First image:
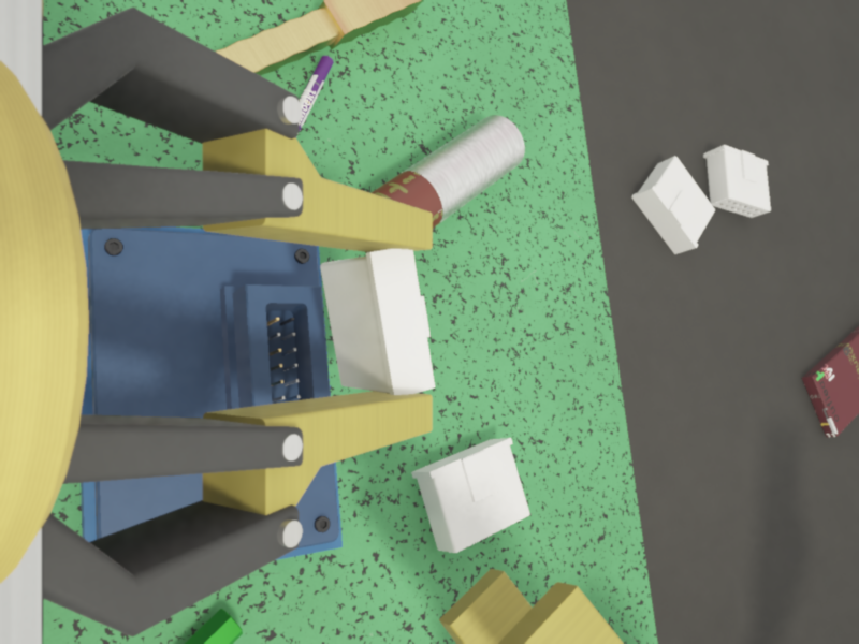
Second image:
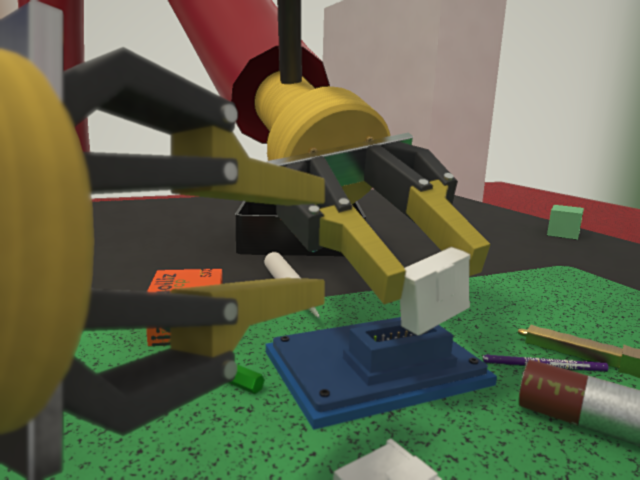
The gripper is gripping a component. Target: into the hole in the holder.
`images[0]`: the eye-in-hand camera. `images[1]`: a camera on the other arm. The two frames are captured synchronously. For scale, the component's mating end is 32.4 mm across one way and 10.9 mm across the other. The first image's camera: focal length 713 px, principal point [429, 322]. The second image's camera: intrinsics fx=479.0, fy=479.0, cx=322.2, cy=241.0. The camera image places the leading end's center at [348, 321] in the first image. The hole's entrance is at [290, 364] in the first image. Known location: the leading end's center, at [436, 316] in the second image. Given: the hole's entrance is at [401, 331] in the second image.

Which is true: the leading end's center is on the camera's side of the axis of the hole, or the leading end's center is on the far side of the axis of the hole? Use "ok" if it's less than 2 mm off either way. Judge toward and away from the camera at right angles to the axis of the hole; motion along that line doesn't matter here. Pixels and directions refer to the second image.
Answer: camera's side
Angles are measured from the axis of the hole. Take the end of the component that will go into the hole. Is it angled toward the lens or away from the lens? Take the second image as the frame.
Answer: Away from the lens
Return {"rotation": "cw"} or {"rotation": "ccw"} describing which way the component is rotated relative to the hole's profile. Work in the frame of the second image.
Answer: {"rotation": "ccw"}
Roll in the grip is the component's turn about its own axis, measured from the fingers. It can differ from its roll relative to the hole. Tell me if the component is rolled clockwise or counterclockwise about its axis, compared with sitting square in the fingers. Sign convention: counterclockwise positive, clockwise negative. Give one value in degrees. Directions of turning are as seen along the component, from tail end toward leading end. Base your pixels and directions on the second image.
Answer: 11
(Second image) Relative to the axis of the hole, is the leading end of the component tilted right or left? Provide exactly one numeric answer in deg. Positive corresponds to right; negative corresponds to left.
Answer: 7
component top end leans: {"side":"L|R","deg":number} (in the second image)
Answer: {"side":"L","deg":7}
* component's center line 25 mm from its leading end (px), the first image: [400, 321]
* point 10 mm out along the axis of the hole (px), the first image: [305, 359]
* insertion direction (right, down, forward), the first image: [-0.53, 0.18, 0.83]
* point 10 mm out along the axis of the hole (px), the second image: [403, 311]
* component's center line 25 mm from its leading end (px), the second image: [434, 265]
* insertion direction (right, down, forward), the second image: [-0.03, 0.96, 0.27]
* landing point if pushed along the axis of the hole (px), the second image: [433, 339]
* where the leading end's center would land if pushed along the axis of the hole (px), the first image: [330, 329]
